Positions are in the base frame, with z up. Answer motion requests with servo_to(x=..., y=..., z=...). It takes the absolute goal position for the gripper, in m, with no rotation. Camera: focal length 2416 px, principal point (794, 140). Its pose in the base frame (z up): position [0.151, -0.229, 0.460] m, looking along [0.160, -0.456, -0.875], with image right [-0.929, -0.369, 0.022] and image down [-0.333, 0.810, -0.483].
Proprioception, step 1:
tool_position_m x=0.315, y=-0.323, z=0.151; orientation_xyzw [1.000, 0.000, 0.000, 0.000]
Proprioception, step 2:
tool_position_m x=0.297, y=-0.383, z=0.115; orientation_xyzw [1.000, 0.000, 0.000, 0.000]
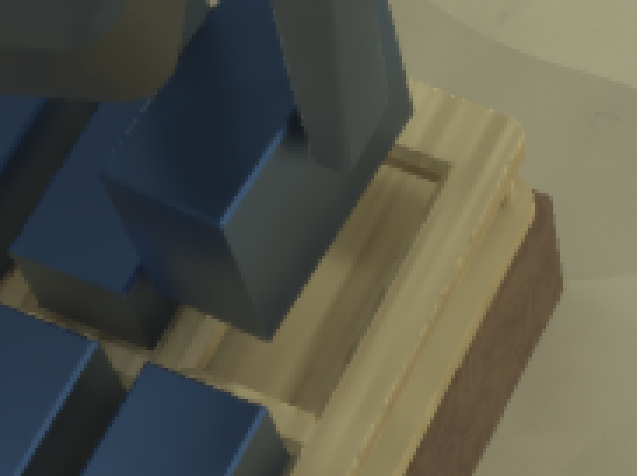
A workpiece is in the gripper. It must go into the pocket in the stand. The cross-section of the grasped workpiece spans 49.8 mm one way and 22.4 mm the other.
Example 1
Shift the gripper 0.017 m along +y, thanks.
servo_to(x=0.297, y=-0.366, z=0.115)
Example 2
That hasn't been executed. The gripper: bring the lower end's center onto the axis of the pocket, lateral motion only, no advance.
servo_to(x=0.291, y=-0.378, z=0.115)
